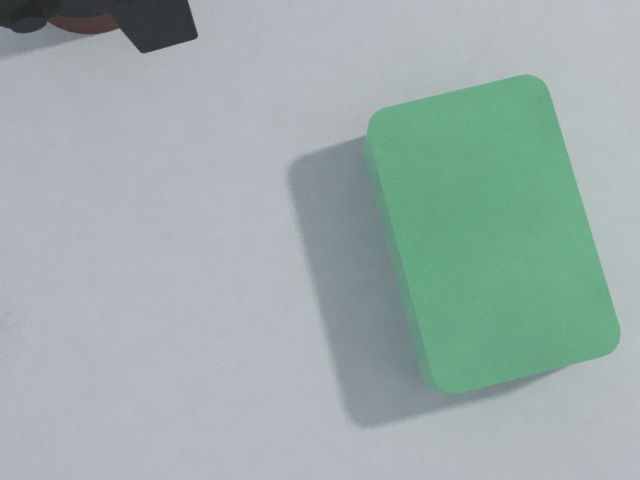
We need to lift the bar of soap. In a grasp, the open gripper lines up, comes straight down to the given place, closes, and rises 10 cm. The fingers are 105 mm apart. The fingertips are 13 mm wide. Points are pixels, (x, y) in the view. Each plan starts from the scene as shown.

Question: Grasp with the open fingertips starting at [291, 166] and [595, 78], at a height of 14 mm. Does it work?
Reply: Yes.

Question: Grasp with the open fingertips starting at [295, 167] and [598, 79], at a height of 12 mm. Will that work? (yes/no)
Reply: yes

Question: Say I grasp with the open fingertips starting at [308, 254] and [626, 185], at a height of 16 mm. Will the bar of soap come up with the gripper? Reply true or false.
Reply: true

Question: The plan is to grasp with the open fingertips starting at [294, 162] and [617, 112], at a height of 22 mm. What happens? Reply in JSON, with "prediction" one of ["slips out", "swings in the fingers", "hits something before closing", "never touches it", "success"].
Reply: {"prediction": "success"}

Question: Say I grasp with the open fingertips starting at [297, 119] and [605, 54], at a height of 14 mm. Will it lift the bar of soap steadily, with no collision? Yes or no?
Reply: No

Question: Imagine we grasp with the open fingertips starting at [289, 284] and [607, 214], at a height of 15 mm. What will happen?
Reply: It's held firmly, and lifts cleanly.
